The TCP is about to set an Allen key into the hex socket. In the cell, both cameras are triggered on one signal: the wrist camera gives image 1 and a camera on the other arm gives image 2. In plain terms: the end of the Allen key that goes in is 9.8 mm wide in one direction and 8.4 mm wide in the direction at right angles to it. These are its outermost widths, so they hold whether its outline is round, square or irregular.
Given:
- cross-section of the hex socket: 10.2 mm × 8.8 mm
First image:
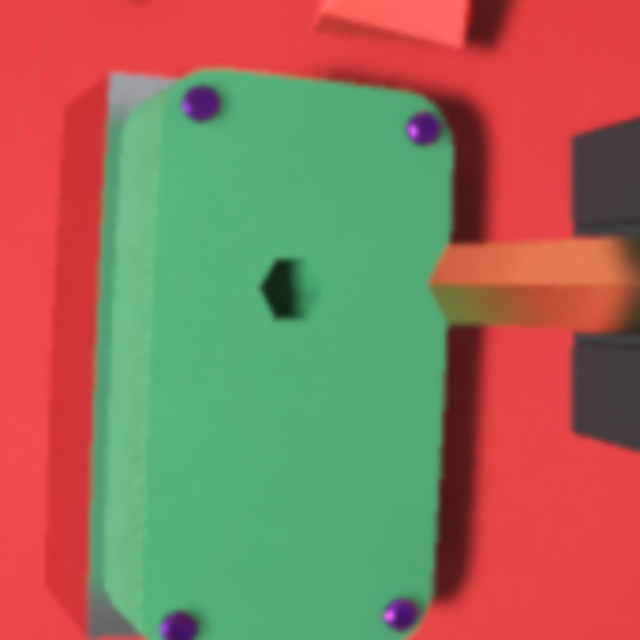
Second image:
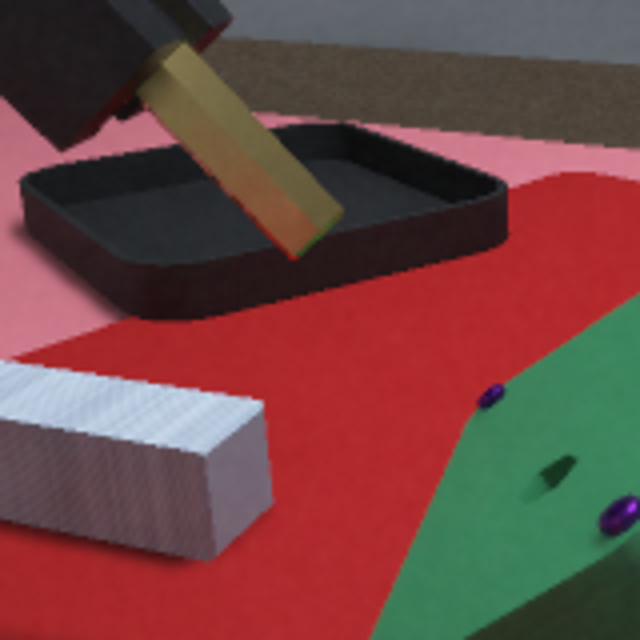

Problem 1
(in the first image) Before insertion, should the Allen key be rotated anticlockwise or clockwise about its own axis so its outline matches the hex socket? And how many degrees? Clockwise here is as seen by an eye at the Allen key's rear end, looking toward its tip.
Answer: 3° clockwise

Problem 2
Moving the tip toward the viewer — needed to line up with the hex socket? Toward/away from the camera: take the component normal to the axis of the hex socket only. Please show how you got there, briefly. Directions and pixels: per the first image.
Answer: The first image: tip at (461, 284), hex socket at (291, 289)
The second image: tip at (319, 237), hex socket at (548, 478)
Let g be the gap along the axis, d the offset away from the first image's camera, and s the offset downward in the first image
s ≈ -0.3 mm
In the first image it looks 18.9 mm out along the axis: 0.39 g + 0.92 d = 18.9
In the second image it looks 40.5 mm out along the axis: 0.95 g + 0.11 d + 0.28 s = 40.5
Solving: g = 42.4 mm, d = 2.6 mm
Answer: yes

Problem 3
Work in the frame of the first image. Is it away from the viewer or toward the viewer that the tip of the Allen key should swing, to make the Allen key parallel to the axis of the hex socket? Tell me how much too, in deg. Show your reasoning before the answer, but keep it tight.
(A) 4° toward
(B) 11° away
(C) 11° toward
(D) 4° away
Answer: If it were straight, the Allen key would be seen about 31° from end-on
It's seen about 35° from end-on
Its rear end leans 35 - 31 = 4° away from the viewer, so its tip points toward the viewer
Answer: D
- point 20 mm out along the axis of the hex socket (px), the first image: (352, 288)
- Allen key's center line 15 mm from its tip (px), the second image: (233, 147)
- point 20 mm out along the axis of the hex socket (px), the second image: (450, 361)
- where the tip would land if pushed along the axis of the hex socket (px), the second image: (530, 491)
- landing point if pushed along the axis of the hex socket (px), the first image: (310, 286)

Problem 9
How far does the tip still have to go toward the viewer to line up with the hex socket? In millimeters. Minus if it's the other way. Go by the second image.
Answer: 0.7
